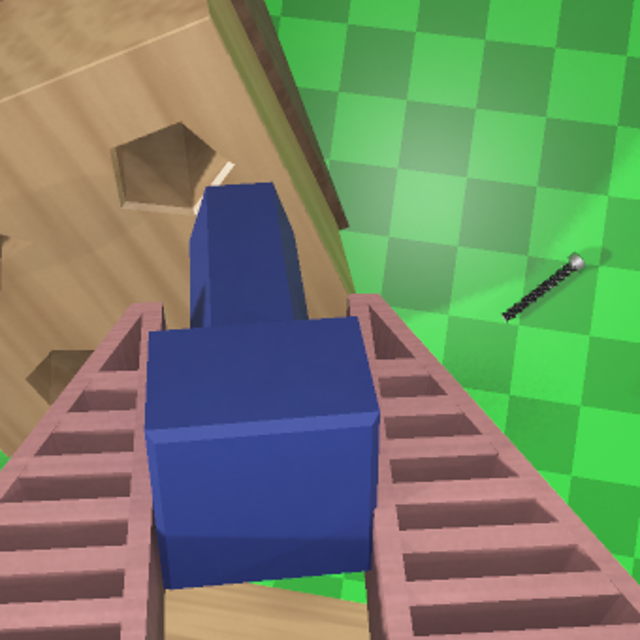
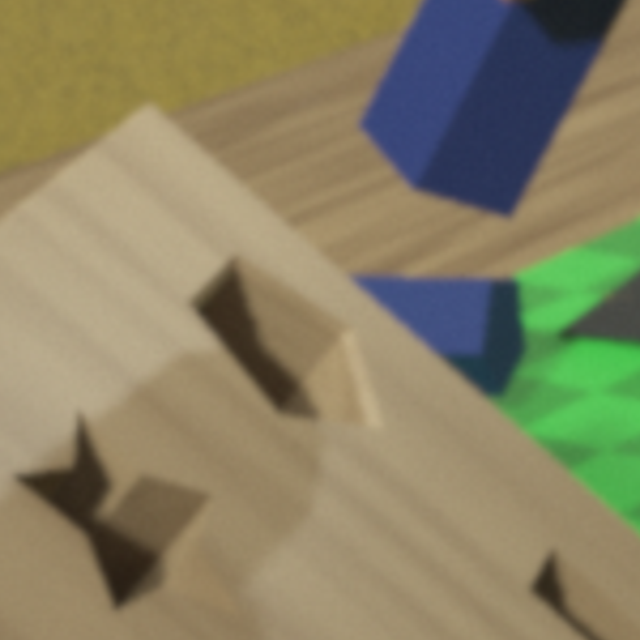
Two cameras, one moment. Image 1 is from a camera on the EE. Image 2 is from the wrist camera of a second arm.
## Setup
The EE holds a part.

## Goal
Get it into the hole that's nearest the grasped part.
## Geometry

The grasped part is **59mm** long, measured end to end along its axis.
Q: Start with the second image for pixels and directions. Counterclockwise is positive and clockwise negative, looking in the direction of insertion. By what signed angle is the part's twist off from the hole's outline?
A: -20°
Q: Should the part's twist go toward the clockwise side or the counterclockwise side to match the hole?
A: counterclockwise
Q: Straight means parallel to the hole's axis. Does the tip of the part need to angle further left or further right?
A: Further left
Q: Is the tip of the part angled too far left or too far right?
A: Too far right
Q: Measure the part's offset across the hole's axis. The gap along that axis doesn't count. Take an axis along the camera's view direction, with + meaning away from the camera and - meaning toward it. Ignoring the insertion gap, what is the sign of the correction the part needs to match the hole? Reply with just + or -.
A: -
